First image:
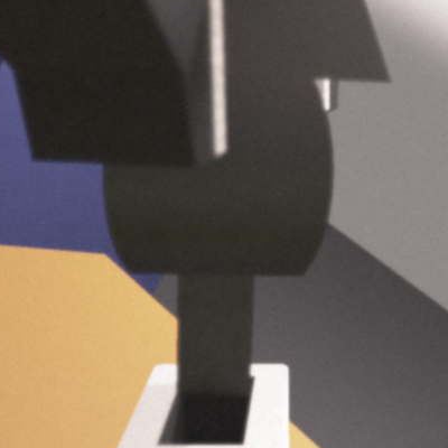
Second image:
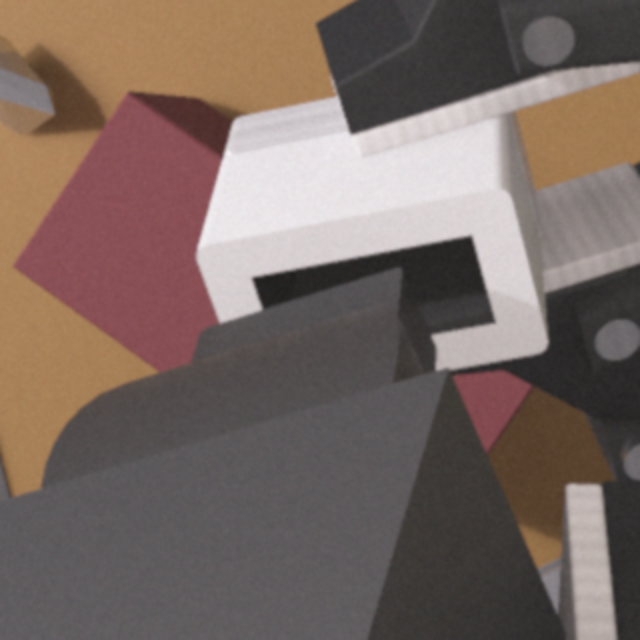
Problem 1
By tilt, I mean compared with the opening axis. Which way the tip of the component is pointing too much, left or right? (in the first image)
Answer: It points too much to the left.
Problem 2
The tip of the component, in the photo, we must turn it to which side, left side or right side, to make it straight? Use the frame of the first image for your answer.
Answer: right
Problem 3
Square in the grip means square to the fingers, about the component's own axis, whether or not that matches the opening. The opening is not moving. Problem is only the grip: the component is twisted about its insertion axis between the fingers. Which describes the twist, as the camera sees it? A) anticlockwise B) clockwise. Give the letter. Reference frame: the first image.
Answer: A
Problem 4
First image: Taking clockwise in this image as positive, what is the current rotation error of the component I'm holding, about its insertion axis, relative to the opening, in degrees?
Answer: -7°
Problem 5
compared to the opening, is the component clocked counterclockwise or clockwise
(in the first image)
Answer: counterclockwise
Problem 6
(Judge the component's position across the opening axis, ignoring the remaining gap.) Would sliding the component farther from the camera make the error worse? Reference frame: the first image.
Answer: Yes
